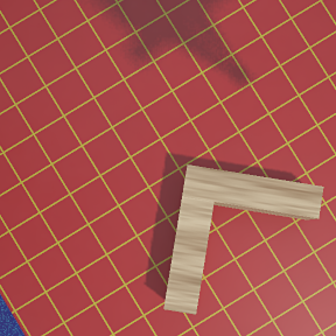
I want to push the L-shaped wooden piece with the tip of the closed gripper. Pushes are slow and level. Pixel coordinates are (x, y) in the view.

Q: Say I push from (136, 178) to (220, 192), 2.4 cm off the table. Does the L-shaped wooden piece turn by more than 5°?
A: Yes
